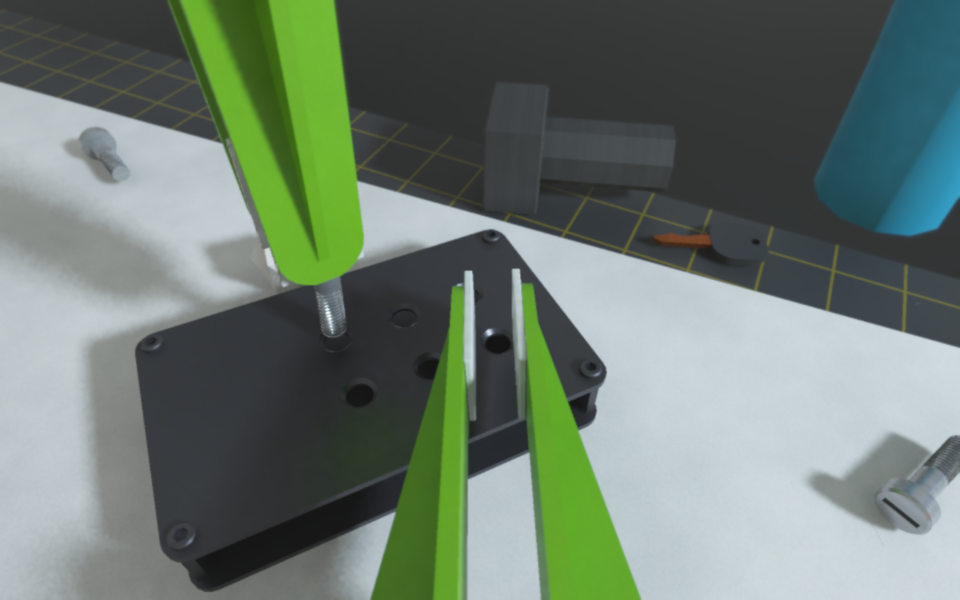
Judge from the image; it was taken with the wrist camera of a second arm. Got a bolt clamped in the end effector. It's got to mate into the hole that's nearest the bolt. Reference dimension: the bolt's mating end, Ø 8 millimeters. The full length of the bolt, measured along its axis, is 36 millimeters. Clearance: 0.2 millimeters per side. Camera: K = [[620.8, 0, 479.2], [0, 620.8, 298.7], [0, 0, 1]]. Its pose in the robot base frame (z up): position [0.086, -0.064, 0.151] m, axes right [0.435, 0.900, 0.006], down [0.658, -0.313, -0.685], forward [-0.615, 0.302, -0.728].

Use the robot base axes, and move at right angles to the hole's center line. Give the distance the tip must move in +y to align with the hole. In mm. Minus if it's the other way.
-0.3

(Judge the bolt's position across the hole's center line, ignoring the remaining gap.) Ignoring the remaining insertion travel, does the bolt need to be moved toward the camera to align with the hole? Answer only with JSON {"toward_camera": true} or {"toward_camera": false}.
{"toward_camera": true}

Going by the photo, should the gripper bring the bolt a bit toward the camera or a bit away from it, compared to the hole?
A bit toward the camera, 1.7 mm.

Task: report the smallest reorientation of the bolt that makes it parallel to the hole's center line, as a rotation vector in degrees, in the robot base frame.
[5, 4, 0]

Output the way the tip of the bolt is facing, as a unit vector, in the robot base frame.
[0.08, -0.08, -0.99]

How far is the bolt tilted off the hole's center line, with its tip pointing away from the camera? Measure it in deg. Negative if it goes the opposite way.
-5

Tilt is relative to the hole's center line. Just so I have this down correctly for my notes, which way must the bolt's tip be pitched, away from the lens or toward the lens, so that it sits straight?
Away

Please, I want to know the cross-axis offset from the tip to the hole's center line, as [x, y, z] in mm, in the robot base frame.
[1.7, -0.3, 0.0]

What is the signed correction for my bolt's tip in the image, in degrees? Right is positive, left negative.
4°

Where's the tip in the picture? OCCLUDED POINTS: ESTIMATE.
(334,329)

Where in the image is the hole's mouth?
(336,338)

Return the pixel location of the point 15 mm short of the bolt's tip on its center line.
(329,294)

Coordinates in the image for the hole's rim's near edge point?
(338,348)

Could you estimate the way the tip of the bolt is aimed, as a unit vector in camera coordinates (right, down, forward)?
[-0.05, 0.76, 0.65]

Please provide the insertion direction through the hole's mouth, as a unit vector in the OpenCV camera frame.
[-0.01, 0.69, 0.73]

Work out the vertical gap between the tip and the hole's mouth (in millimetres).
2.5 mm

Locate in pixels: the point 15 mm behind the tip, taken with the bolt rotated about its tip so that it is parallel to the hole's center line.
(326,297)

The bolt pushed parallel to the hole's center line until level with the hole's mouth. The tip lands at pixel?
(335,334)
